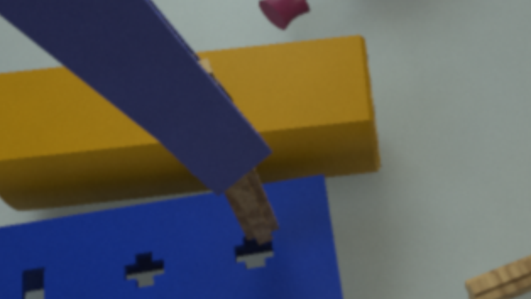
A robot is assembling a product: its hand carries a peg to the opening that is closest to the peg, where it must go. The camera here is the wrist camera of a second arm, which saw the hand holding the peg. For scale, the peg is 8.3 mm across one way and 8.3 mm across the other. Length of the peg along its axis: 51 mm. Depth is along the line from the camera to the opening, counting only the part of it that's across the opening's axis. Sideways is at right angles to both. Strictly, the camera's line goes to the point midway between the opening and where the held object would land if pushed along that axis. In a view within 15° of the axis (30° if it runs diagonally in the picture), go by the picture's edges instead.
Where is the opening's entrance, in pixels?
x=253, y=251
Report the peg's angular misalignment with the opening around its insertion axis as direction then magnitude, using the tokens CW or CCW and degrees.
CCW 10
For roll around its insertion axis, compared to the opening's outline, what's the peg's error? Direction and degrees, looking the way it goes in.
Counterclockwise 10°
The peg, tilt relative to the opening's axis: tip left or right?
right
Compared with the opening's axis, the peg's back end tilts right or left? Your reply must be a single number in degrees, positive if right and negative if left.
-2
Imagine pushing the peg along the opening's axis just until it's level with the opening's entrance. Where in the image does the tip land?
x=265, y=238
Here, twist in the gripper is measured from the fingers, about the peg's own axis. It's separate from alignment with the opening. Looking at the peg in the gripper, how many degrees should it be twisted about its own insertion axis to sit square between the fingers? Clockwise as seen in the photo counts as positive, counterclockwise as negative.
-12°
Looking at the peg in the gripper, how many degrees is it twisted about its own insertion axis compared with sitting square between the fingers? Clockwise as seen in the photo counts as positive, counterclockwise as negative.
12°
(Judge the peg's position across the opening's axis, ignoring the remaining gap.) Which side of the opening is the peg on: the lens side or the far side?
the far side
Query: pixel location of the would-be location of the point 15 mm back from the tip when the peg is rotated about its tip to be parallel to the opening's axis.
x=246, y=190
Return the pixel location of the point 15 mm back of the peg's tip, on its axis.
x=243, y=190
